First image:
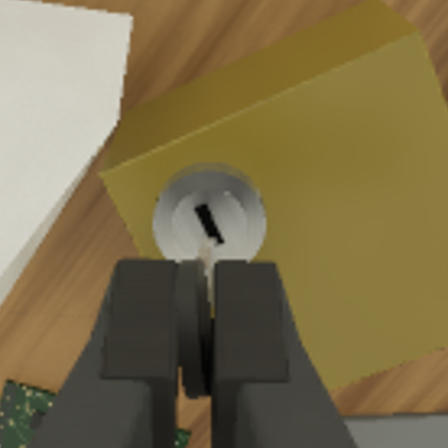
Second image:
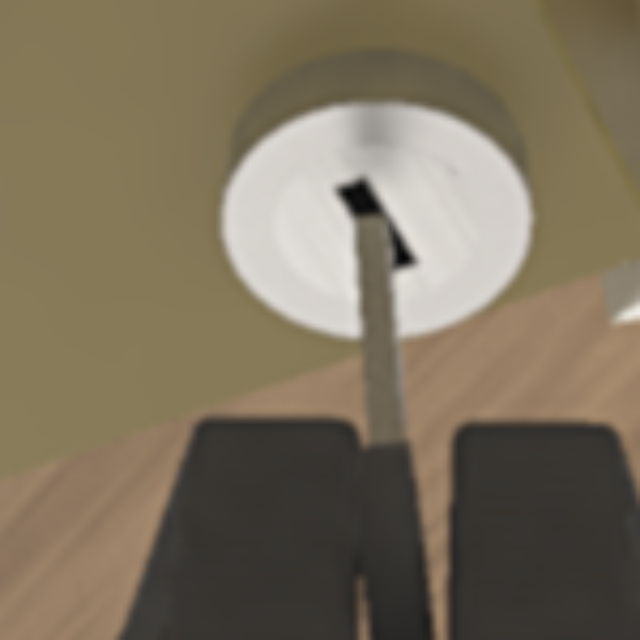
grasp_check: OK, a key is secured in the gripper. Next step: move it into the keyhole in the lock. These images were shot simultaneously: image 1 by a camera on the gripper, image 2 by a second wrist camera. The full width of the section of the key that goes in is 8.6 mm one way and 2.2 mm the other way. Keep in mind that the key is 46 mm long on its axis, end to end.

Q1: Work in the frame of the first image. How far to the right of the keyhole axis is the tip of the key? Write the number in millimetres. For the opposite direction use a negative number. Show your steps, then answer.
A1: Leading end at [209, 245], keyhole at [209, 225]
Gap along the axis ≈ 4.2 mm
Pushed straight in, it lands at [210, 238]
Its miss has a component of 1.3 px to the right
Scale that way ≈ 5.15 px/mm
Offset = 1.3 / 5.15 = 0.3 mm
Final answer: 0.3
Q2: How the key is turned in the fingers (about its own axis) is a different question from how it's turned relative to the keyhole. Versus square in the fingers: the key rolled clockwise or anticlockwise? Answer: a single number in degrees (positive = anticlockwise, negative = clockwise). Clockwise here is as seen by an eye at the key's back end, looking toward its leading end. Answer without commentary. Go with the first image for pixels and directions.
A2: 6
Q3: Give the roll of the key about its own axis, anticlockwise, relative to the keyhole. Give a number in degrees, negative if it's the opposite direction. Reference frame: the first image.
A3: -19
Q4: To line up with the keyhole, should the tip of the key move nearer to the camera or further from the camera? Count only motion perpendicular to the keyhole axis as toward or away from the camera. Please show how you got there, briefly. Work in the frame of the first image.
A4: The first image: leading end at [209, 245], keyhole at [209, 225]
The second image: leading end at [373, 236], keyhole at [376, 226]
Let g be the gap along the axis, d the offset away from the first image's camera, and s the offset to the right in the first image
s ≈ 0.3 mm
In the first image it looks 3.9 mm out along the axis: 0.34 g + 0.94 d = 3.9
In the second image it looks 0.7 mm out along the axis: 0.65 g - 0.76 d - 0.01 s = 0.7
Solving: g = 4.2 mm, d = 2.6 mm
Final answer: nearer
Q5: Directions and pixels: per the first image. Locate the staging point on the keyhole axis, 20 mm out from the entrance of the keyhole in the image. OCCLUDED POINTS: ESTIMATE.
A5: [207, 264]
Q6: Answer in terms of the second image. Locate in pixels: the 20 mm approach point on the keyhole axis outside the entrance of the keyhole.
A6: [376, 425]
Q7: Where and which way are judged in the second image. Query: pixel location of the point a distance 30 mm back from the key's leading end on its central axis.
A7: [398, 558]
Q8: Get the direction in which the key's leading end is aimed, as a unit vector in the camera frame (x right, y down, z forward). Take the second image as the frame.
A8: [-0.05, -0.72, 0.69]
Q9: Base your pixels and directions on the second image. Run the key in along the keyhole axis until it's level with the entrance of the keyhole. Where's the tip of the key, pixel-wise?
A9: [373, 197]
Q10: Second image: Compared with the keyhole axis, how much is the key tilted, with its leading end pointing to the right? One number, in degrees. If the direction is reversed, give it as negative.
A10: -3
